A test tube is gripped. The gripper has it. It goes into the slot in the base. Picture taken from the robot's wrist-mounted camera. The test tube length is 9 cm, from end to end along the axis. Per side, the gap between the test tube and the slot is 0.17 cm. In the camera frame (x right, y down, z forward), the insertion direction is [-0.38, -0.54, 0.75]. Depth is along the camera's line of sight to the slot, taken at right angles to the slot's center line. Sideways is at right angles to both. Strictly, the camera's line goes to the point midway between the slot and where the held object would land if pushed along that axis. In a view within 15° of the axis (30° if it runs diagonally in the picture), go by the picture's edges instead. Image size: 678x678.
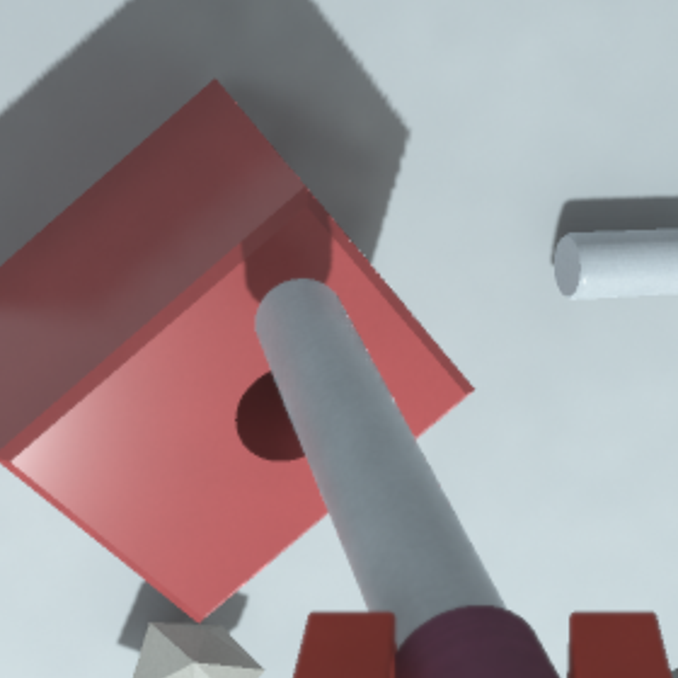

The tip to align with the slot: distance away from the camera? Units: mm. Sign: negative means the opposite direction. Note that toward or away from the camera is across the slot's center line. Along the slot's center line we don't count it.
16.1
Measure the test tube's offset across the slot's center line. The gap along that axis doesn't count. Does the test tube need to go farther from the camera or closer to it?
Farther from the camera, by 16.1 mm.
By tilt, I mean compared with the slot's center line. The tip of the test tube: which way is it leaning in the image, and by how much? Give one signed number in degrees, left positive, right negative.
-4°
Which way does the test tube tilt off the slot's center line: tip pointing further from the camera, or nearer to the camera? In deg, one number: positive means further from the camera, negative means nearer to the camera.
4
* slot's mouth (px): [288, 414]
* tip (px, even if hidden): [298, 318]
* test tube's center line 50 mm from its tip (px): [388, 509]
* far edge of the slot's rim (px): [313, 451]
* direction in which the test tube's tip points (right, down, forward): [-0.29, -0.52, 0.80]
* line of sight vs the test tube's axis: 26 degrees
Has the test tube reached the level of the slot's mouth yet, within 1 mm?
no
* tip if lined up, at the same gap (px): [302, 437]
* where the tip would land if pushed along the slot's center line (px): [284, 297]
